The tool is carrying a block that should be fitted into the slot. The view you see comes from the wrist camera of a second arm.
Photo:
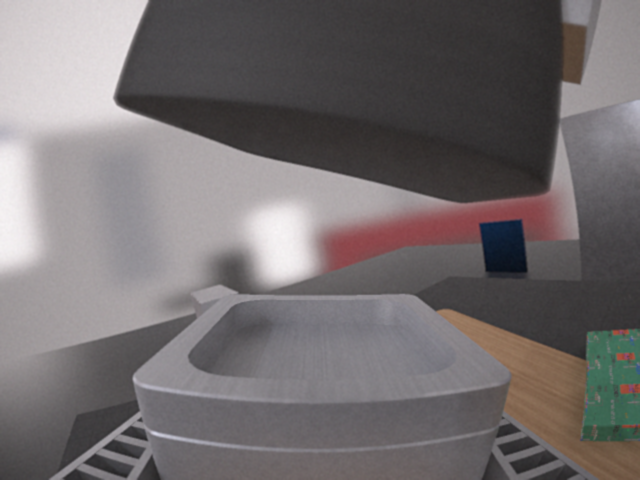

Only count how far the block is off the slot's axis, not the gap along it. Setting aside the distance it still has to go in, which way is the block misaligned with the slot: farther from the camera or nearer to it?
Nearer
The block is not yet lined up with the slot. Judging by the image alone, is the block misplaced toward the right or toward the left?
Toward the right
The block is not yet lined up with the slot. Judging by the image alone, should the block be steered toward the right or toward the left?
Toward the left
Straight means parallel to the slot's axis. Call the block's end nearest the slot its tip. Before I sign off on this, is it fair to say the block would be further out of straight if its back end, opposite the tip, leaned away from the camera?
No
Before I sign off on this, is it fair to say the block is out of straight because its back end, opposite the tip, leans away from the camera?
No
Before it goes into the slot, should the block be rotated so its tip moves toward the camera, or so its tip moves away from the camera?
It should be rotated so its tip moves toward the camera.
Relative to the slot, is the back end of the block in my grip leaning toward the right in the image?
Yes
